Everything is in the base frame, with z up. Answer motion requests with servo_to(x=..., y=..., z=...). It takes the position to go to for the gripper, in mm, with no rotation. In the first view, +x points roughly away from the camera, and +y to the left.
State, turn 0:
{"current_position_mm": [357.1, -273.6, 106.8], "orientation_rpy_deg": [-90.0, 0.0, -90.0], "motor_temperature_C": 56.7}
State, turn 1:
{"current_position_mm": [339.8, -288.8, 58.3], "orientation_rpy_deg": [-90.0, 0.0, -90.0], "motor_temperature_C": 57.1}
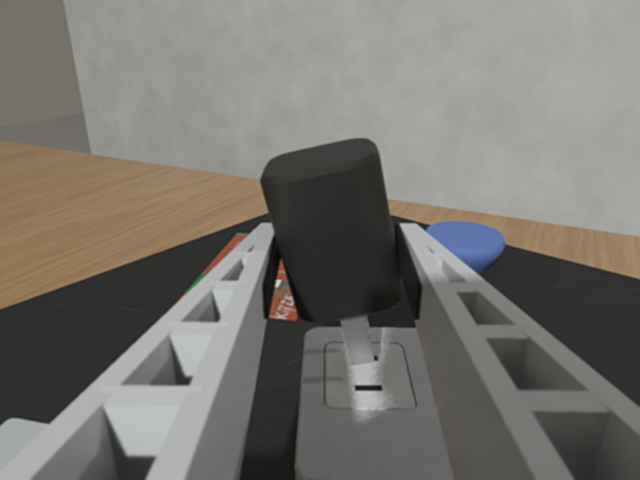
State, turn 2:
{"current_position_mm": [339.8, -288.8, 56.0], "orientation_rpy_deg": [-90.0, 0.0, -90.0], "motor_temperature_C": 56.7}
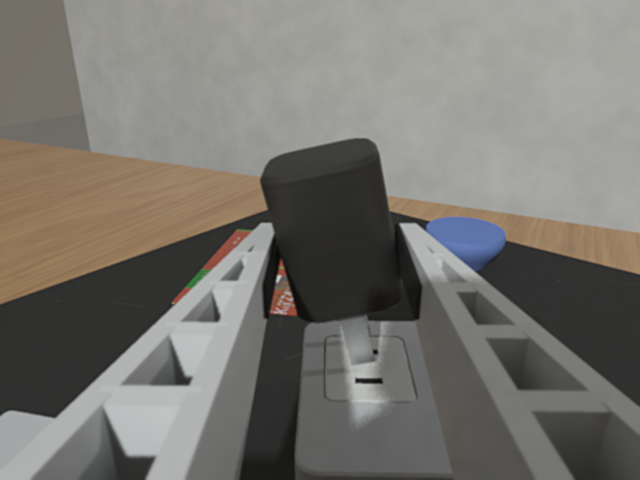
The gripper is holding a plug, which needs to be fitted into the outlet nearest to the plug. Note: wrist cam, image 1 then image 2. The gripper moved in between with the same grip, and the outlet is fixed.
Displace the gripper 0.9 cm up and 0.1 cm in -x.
servo_to(x=338.8, y=-288.8, z=65.0)
